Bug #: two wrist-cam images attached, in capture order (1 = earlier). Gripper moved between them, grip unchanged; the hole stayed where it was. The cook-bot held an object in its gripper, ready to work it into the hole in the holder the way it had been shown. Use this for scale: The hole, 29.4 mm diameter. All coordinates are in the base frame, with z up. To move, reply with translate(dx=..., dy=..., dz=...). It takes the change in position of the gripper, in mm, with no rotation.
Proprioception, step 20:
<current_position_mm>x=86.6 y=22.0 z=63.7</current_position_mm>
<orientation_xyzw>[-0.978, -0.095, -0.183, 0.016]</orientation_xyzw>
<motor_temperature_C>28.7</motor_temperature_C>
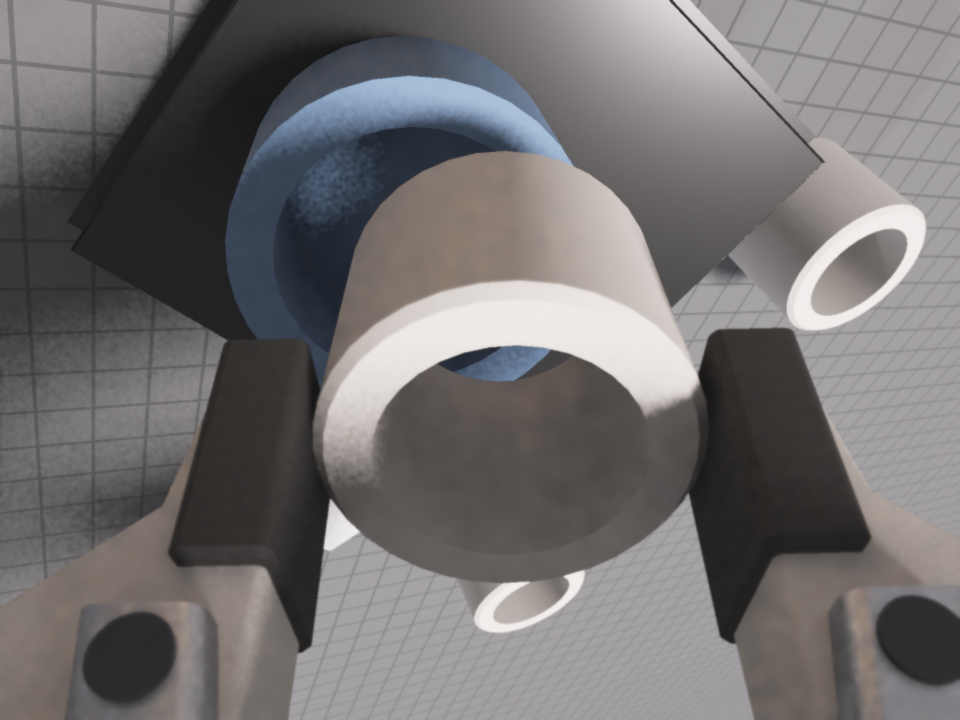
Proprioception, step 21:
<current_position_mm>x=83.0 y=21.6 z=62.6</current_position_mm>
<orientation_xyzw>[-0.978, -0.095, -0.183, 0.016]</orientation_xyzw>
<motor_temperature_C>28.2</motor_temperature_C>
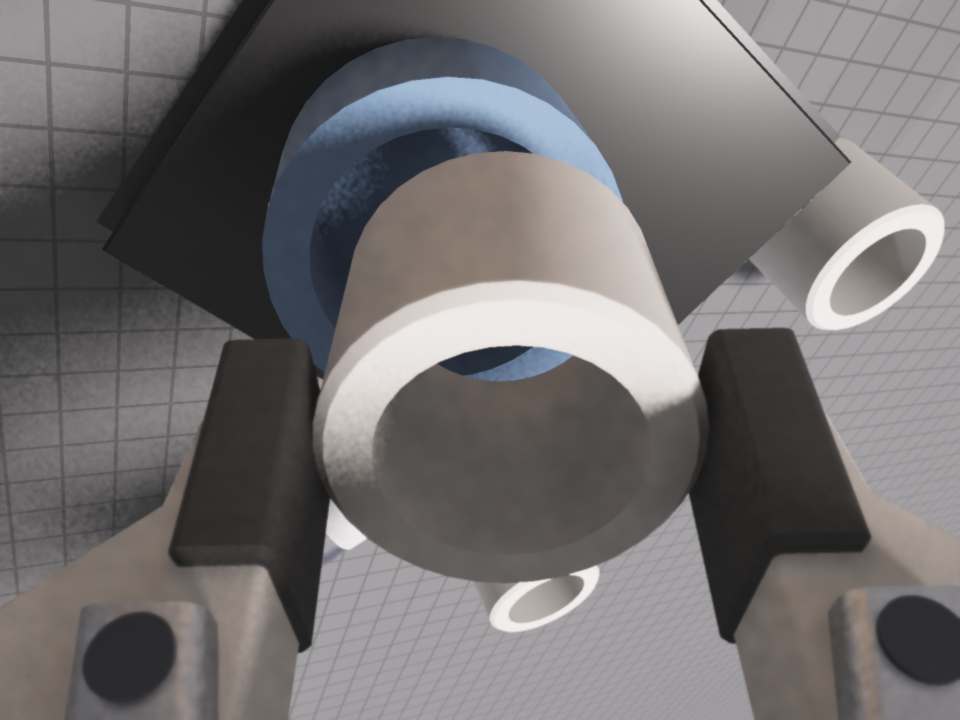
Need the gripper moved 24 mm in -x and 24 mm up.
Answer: translate(dx=-24.0, dy=0.0, dz=24.0)
